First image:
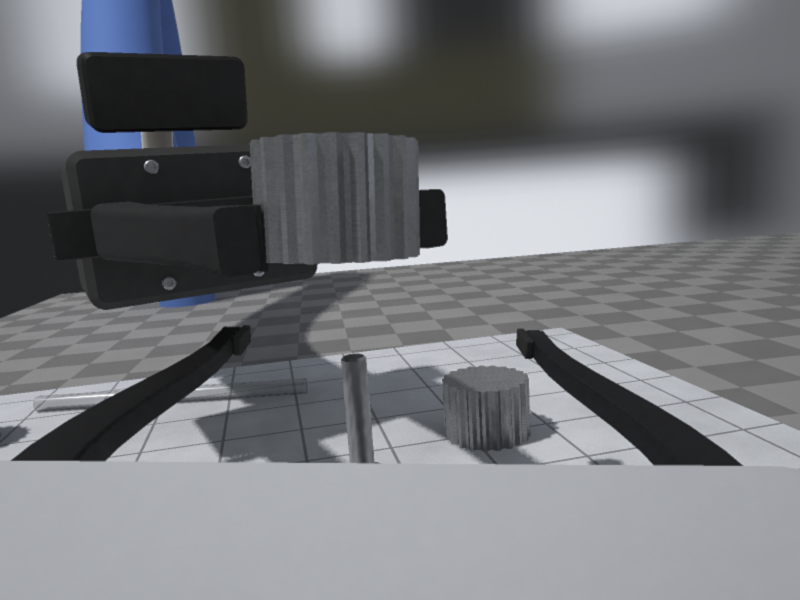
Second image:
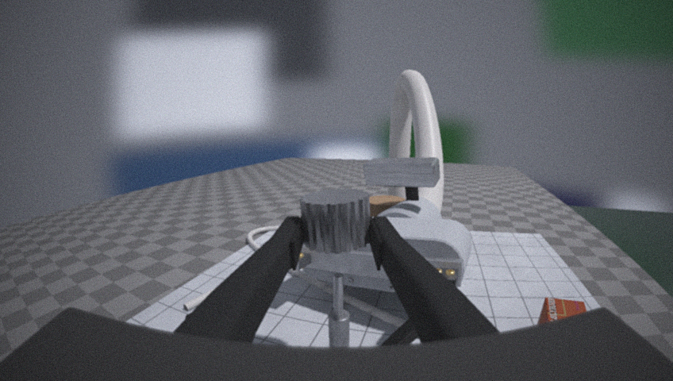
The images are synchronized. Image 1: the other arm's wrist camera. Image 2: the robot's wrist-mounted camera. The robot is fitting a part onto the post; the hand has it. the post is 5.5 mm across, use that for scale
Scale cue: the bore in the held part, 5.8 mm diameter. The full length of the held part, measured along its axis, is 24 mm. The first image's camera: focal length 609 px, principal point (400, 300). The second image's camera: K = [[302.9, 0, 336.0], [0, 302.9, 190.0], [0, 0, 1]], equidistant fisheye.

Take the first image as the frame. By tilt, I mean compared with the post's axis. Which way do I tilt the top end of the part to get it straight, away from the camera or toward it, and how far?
Toward the camera, 2 degrees

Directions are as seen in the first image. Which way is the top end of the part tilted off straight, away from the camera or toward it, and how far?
Away from the camera, 2 degrees

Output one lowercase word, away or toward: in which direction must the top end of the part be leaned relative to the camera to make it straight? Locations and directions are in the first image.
toward

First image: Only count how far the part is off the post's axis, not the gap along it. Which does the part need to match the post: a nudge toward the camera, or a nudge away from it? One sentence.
It needs a nudge toward the camera.

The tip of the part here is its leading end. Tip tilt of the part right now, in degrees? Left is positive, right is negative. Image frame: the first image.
+3°

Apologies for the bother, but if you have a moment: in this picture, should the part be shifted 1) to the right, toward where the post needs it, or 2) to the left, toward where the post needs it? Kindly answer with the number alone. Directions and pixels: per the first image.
1
